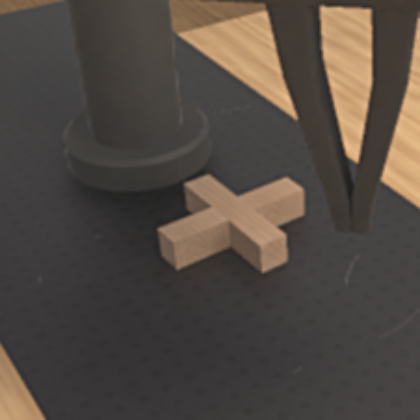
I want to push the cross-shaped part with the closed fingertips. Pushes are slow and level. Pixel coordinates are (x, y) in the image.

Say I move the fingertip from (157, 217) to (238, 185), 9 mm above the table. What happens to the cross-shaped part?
It slides, and turns clockwise by about 40° (seen from above).
